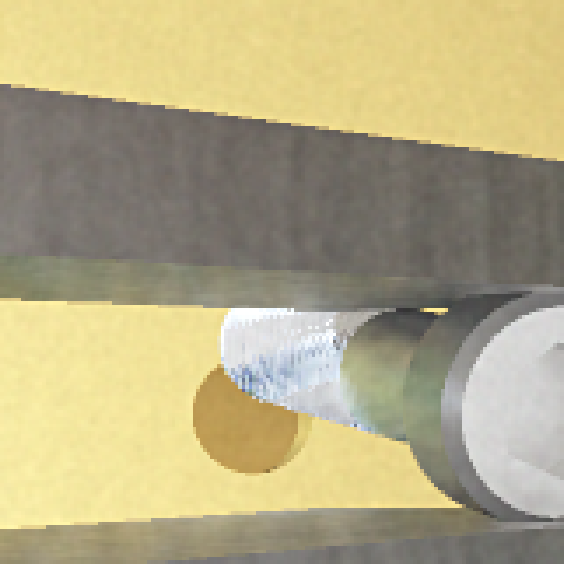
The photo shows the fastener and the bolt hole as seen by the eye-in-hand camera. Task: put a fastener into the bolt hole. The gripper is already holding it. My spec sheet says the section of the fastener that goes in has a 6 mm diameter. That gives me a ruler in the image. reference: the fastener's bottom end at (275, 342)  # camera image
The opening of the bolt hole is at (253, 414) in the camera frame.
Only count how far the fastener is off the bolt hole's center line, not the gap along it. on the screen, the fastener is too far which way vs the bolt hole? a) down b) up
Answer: b
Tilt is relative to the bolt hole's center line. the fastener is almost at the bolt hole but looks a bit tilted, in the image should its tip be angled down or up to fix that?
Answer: its tip should be angled down.
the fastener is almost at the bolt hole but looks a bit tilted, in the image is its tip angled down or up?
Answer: its tip is angled up.
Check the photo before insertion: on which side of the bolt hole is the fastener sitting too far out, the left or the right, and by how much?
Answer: The left, 3 mm
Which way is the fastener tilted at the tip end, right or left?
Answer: Left
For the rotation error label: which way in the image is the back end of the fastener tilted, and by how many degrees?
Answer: Right, 5°
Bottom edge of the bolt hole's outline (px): (251, 474)
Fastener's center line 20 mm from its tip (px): (409, 375)
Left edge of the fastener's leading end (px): (217, 340)
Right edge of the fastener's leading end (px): (331, 345)
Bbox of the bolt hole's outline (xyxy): [192, 355, 312, 474]
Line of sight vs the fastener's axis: 17°
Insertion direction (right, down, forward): [-0.45, 0.10, 0.89]
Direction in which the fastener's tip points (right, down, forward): [-0.52, -0.07, 0.85]
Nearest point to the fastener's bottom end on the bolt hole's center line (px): (338, 385)
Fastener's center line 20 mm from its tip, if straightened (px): (374, 298)
